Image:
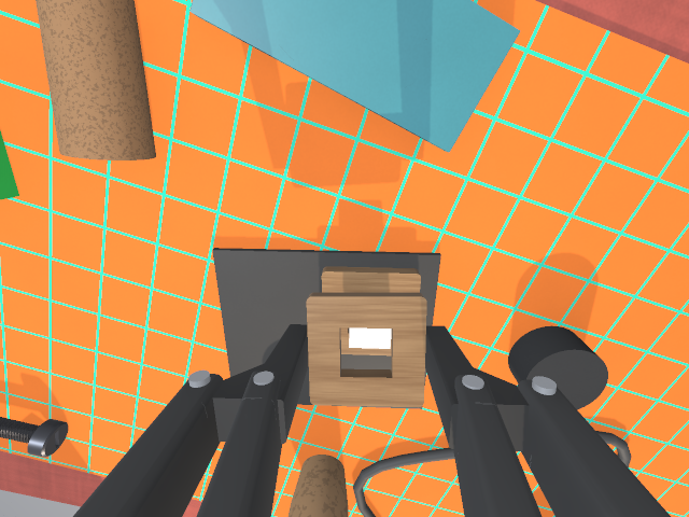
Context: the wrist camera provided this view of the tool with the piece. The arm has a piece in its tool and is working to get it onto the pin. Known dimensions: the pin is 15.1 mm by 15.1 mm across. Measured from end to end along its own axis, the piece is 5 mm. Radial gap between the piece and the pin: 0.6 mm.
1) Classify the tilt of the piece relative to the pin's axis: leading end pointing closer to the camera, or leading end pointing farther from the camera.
Farther

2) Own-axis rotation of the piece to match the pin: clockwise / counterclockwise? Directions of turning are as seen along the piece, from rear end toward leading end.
Clockwise

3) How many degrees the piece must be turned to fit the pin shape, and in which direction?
2° clockwise

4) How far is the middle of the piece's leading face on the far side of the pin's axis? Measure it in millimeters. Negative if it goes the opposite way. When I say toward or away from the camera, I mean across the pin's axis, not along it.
-1.3

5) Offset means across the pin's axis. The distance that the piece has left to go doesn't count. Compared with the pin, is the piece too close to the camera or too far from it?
Too close
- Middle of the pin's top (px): (370, 330)
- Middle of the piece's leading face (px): (366, 346)
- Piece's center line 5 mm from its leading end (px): (366, 352)
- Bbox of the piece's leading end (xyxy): [308, 291, 424, 398]
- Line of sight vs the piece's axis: 25°
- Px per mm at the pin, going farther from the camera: 2.4
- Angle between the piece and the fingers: 5°
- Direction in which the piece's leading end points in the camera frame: [0.06, -0.18, 0.98]
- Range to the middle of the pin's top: 12.4 cm
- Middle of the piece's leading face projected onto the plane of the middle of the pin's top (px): (365, 327)
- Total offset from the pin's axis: 2.1 mm
